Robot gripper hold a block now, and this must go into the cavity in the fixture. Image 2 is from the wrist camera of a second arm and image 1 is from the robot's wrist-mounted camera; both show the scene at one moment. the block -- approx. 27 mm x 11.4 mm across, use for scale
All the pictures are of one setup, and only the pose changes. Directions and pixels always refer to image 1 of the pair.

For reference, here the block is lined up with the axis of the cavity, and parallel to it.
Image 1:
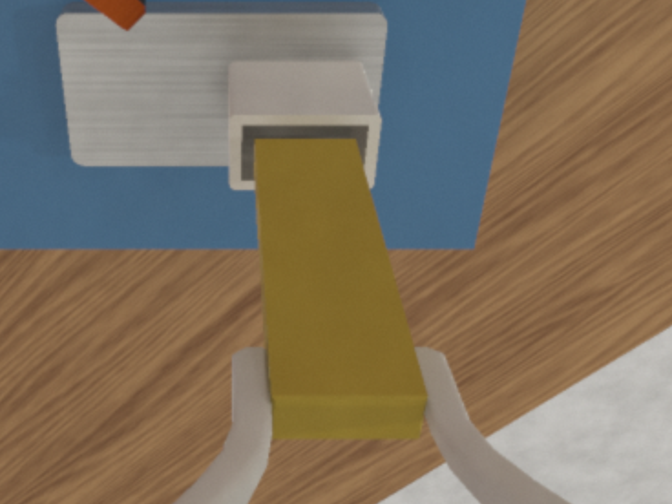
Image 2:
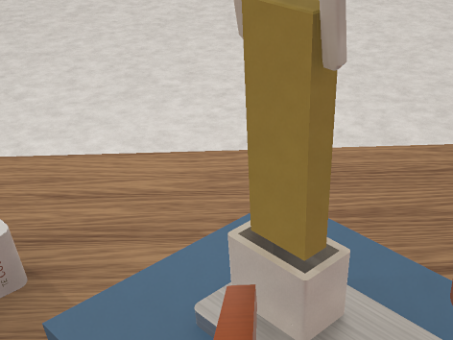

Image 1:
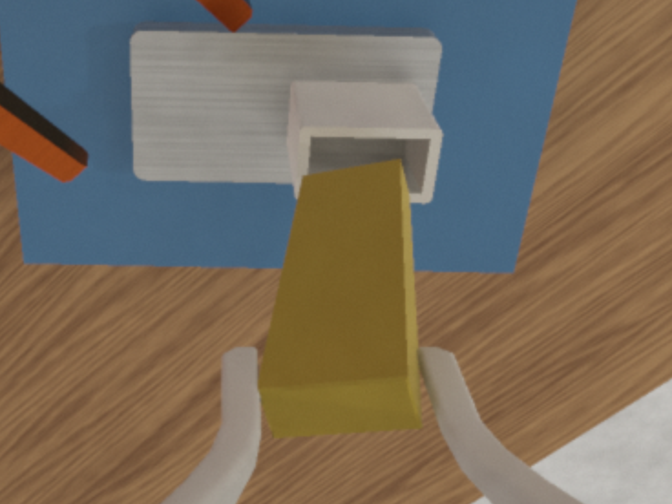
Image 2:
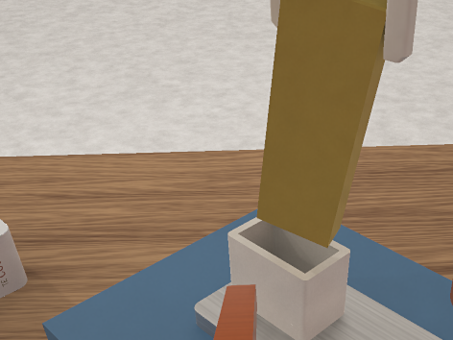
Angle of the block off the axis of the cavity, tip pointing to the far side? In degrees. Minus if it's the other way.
+7
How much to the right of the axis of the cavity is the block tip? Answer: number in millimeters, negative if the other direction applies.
-4.7
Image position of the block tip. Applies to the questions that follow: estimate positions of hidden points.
[355, 184]
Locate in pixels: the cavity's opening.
[367, 165]
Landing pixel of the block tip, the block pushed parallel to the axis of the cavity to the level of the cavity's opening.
[349, 164]
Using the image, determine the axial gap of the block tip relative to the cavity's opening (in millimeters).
10.3 mm

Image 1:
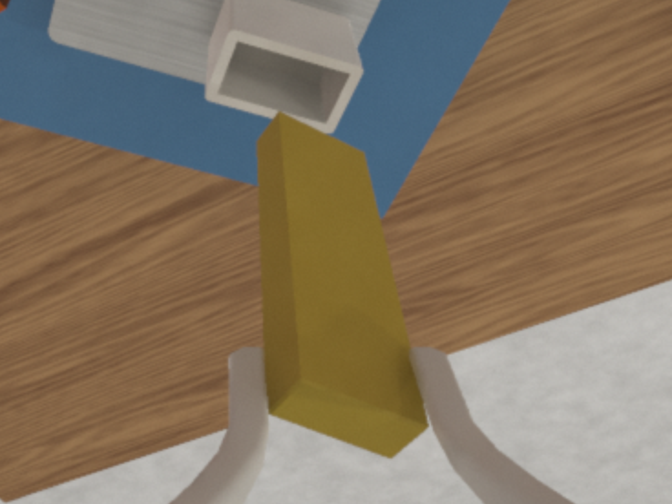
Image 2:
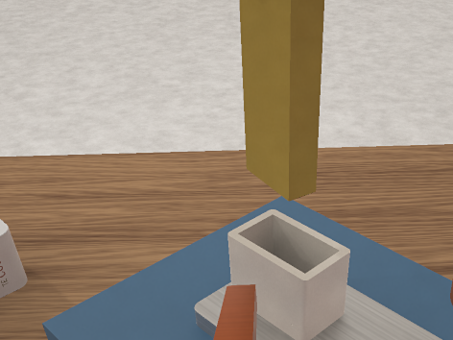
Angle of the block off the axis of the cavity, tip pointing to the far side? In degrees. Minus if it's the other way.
0
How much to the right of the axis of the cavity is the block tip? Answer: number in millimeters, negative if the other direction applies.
+5.5
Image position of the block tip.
[310, 145]
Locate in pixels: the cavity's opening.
[283, 83]
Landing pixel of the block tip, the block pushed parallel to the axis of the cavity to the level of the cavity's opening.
[304, 104]
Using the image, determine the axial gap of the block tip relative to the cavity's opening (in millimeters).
19.9 mm

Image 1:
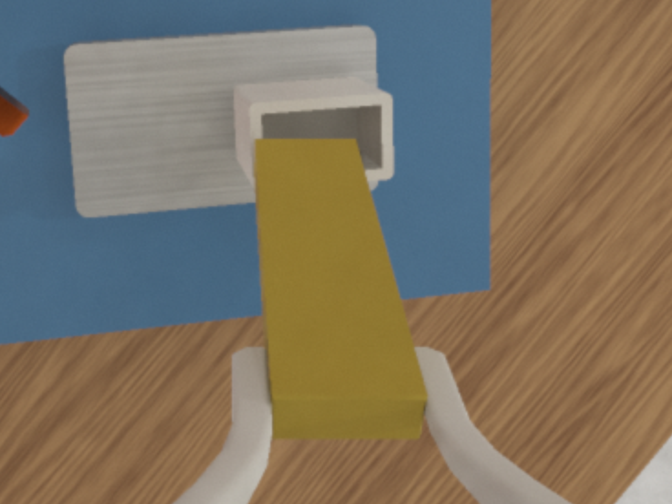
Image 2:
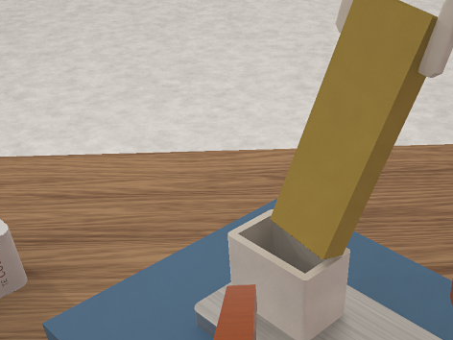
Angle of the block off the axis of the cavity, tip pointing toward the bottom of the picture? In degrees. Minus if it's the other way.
-20
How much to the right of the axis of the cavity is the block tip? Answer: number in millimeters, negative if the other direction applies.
-6.2
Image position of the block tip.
[304, 155]
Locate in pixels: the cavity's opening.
[322, 141]
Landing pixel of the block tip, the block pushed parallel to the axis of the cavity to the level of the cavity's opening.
[300, 152]
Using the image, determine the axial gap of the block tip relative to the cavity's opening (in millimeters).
3.6 mm
